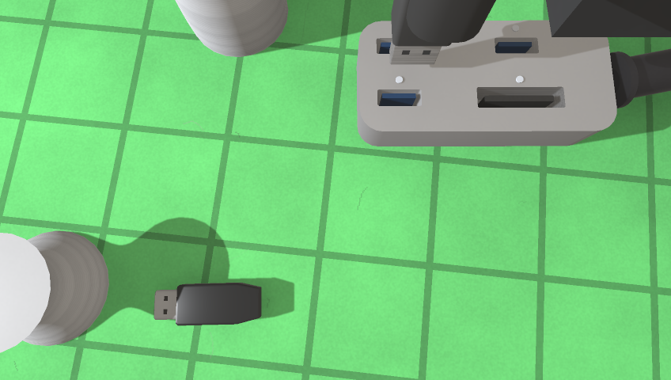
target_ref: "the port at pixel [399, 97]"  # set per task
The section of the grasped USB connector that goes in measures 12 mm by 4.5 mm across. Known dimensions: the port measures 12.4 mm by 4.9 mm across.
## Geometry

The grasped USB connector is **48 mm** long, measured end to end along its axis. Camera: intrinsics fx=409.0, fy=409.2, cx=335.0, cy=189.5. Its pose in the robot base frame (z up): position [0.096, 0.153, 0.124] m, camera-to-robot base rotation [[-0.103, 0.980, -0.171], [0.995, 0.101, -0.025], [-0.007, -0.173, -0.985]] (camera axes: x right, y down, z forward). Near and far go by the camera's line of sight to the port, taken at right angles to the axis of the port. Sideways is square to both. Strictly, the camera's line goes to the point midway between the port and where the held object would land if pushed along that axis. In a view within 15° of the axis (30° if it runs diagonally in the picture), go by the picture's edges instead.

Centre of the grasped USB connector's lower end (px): [411, 57]
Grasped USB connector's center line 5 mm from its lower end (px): [415, 46]
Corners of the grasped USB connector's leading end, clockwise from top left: [389, 50], [433, 50], [434, 64], [389, 64]
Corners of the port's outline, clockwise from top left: [377, 89], [421, 89], [421, 105], [377, 106]
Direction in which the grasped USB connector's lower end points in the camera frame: [0.00, 0.26, 0.97]
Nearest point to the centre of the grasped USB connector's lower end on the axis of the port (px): [403, 88]
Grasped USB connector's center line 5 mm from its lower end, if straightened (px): [415, 47]
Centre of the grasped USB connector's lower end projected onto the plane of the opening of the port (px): [407, 68]
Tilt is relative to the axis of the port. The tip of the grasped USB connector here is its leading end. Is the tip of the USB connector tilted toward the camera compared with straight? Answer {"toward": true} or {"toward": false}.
{"toward": true}
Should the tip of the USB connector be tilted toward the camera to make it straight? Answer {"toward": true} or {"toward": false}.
{"toward": false}
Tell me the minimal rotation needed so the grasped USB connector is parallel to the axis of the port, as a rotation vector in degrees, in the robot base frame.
[0, 5, 0]
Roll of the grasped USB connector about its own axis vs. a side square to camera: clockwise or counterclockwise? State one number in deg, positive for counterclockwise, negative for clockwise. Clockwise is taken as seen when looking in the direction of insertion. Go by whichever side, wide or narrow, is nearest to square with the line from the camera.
18
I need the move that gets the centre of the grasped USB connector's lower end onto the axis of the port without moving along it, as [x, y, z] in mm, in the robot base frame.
[9.0, -1.7, 0.0]
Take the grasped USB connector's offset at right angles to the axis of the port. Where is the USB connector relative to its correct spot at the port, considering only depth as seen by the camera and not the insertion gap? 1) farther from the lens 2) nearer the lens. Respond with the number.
1
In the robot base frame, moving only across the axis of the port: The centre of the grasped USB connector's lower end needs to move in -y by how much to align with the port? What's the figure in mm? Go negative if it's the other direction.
1.7
